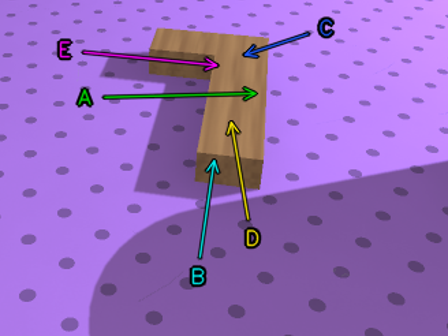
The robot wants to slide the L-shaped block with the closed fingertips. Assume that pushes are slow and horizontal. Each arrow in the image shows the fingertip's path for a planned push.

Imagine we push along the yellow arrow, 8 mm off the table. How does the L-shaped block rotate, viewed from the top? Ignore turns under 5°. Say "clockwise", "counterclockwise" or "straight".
straight
